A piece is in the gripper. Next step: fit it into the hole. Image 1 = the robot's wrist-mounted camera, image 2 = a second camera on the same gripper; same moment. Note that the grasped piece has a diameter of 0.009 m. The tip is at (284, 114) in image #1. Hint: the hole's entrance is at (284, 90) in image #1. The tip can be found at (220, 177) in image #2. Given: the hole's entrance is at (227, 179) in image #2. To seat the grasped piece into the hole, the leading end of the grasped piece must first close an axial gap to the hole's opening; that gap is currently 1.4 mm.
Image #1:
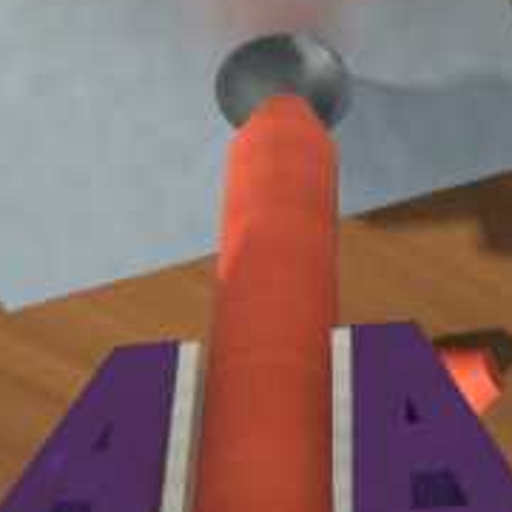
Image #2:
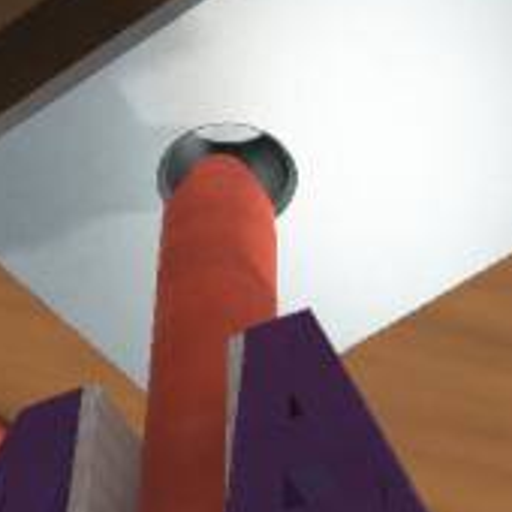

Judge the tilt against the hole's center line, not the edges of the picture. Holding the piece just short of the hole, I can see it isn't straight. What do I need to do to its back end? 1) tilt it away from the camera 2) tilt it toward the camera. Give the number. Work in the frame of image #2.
1
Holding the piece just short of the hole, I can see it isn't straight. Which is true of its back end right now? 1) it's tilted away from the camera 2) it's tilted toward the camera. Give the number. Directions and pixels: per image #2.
2
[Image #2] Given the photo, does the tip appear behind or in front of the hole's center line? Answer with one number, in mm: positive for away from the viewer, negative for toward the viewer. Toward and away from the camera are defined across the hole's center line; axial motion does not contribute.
-1.4
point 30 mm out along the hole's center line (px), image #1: (273, 371)
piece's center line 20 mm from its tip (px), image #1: (276, 297)
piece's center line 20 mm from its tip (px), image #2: (214, 362)
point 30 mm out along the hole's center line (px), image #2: (221, 489)
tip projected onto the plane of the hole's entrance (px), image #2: (220, 166)
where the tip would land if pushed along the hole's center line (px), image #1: (285, 104)
